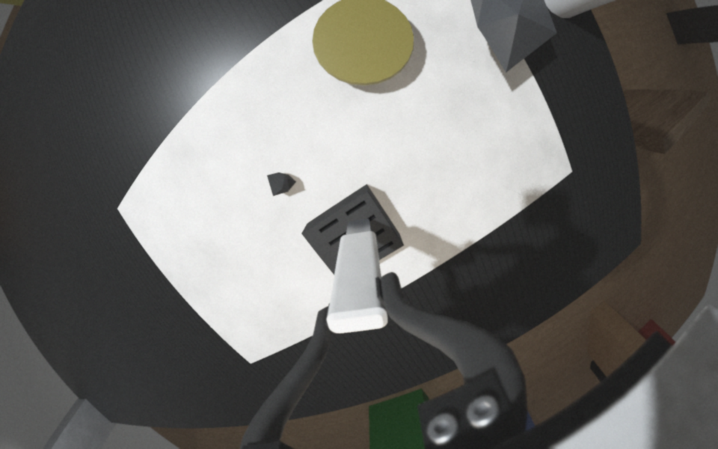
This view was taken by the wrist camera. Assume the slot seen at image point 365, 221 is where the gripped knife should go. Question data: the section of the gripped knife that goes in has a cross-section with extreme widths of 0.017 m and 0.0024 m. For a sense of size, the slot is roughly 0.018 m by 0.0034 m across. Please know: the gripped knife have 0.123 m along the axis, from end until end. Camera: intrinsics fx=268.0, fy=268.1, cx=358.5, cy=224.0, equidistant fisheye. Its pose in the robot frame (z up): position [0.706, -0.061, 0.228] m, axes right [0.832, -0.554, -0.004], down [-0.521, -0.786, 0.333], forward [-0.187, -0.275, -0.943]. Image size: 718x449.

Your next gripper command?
Twist the gripped knife 24 degrees counterclockwise, as seen from its tail end. Shift the gripped knife 5 mm right and 1 mm away from the camera. Then guide it straight in.

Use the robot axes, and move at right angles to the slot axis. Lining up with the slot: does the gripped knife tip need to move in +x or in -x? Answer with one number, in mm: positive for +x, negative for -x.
4

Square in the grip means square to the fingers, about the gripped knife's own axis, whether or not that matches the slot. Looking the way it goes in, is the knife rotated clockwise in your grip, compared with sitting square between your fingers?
Yes

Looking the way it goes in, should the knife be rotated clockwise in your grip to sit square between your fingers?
No

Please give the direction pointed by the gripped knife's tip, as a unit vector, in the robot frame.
[0.00, 0.00, -1.00]

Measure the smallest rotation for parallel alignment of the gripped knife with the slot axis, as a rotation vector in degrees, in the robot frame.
[0, 0, 0]

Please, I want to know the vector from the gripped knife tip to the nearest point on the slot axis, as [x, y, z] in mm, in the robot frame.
[3.7, -3.8, 0.0]
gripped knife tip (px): (358, 220)
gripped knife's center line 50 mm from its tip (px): (358, 246)
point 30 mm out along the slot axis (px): (366, 236)
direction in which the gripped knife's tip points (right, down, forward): [0.00, -0.33, 0.94]
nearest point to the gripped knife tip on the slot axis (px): (365, 221)
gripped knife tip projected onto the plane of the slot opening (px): (358, 220)
